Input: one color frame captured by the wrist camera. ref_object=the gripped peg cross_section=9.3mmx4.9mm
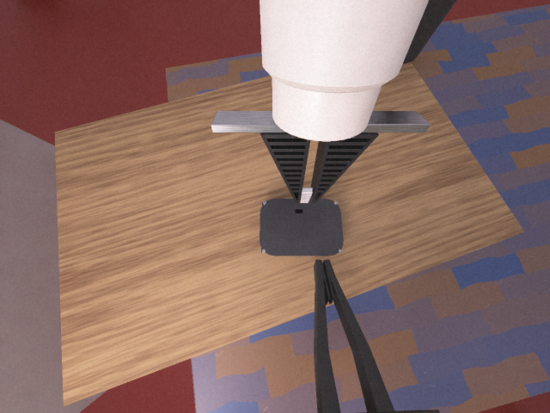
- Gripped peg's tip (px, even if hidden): (303, 201)
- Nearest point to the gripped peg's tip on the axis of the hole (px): (303, 202)
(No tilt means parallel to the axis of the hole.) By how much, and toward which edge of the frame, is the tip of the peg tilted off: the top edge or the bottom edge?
3° toward the top edge
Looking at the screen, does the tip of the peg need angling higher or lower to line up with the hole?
Lower
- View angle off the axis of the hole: 14 degrees
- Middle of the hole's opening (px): (299, 211)
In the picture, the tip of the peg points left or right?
right
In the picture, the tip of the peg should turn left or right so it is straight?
left
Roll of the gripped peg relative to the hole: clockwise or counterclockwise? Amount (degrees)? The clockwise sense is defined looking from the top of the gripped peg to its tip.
Hard to tell from this view: somewhere between 6 degrees clockwise and 28 degrees counterclockwise. I'd look again from closer, or from another side.
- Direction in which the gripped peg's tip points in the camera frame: [0.07, 0.21, 0.97]
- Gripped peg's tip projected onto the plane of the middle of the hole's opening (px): (298, 210)
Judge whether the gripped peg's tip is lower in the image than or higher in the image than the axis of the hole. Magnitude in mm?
Higher, 1 mm
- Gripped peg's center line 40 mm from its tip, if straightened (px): (309, 188)
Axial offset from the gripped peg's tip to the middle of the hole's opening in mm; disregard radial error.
Unclear from nearly end-on: about 31 to 57 mm. A look from the side would help.
